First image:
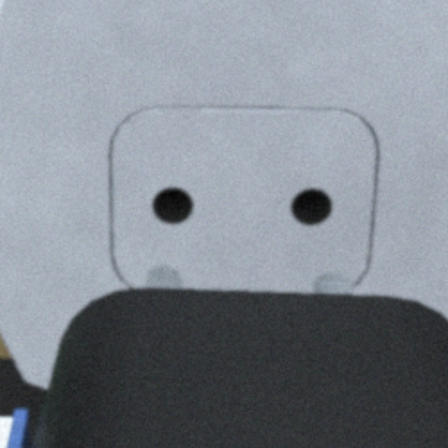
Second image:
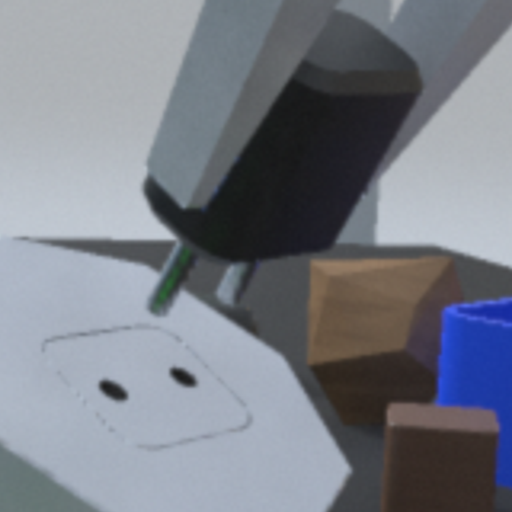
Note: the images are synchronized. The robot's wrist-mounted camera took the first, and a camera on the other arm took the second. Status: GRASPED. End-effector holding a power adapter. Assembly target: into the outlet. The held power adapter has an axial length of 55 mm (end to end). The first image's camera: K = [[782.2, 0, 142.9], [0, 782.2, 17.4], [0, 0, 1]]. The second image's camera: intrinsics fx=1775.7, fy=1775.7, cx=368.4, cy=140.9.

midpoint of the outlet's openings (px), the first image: (242, 206)
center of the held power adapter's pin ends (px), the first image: (246, 282)
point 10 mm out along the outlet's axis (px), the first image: (249, 246)
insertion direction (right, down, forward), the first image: [0.03, -0.26, 0.97]
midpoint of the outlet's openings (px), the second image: (149, 383)
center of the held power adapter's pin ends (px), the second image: (191, 305)
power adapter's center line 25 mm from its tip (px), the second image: (255, 187)
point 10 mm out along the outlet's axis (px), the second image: (175, 340)
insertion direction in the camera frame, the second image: [-0.49, 0.81, 0.33]
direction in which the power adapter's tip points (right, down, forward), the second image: [-0.46, 0.81, 0.35]
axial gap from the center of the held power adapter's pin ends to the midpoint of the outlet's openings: 18 mm
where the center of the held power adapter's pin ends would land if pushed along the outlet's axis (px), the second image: (144, 384)
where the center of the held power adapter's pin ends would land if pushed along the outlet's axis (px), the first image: (233, 206)
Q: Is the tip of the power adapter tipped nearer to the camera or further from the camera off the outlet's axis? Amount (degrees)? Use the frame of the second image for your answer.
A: further, 2°
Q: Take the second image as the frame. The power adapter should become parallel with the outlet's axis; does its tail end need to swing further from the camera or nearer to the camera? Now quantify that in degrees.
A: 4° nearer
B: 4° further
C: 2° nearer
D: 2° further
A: D
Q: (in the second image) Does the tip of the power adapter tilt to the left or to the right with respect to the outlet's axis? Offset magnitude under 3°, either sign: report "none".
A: none
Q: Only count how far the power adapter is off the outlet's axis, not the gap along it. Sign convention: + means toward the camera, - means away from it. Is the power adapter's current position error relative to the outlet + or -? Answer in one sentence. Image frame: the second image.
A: The error is +.
